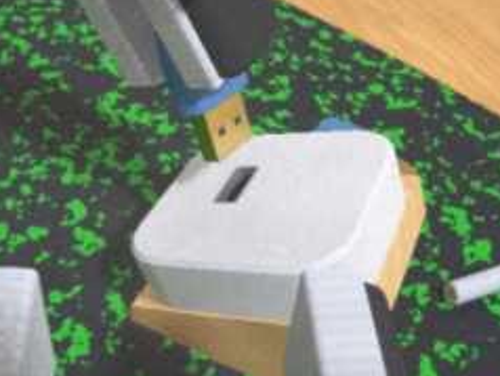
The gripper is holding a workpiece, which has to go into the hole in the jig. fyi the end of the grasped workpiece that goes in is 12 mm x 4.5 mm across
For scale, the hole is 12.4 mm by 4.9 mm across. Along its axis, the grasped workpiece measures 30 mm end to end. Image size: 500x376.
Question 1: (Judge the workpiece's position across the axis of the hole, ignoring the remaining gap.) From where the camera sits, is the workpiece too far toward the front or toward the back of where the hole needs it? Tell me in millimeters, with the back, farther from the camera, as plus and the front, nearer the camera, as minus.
+1.5 mm
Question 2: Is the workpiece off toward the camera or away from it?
away
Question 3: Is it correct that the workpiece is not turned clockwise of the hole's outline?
No
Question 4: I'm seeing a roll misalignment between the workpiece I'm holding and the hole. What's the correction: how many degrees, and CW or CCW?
12° CCW
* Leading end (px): [229, 149]
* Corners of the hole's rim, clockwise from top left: [238, 167], [257, 167], [234, 202], [214, 201]
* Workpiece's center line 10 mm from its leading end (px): [216, 107]
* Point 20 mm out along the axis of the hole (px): [206, 105]
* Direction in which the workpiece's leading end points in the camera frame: [0.31, 0.90, 0.31]
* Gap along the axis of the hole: 7.8 mm
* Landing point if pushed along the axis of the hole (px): [240, 179]
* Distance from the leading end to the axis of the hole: 1.9 mm
